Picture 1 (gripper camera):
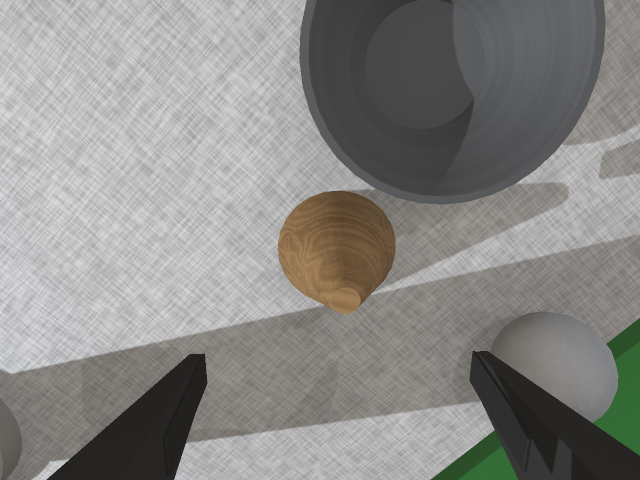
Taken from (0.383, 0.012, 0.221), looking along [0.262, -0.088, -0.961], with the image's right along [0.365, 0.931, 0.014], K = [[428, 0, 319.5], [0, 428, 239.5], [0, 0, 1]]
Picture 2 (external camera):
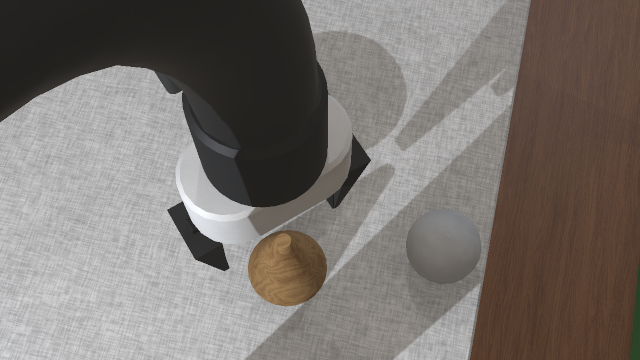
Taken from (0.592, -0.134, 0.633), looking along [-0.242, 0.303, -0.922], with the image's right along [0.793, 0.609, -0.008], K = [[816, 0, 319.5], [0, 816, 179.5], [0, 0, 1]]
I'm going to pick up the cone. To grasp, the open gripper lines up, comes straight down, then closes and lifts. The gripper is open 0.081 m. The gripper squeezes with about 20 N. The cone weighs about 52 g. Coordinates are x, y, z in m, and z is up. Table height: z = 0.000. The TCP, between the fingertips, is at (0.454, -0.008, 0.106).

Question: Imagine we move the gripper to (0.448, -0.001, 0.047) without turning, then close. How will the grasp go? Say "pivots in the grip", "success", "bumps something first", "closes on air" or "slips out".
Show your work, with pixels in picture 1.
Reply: Open fingertips: (247, 275) and (434, 273)
Their height above the table: 0.047 m
Way in: clear.
The fingers overlap it by 0.020 m from their tips.
Width at the pads: 0.026 m
Once gripped, the pads press on it about 20° from head-on.
Weight: about 52 g
Center of mass: (339, 261), 0.004 m horizontally from the middle of where it's gripped
The pads can hold that.
Answer: success

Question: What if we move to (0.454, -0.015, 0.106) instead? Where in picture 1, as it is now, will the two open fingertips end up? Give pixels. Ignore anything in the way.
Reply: (186, 376) and (449, 374)

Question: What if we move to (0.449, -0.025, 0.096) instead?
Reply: (160, 355) and (406, 352)

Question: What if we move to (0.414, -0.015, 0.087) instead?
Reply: (146, 240) and (395, 239)

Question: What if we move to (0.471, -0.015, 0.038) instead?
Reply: (242, 322) and (414, 320)

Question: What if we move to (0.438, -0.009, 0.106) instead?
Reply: (179, 326) and (451, 324)

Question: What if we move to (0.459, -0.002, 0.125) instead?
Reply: (217, 416) and (521, 413)
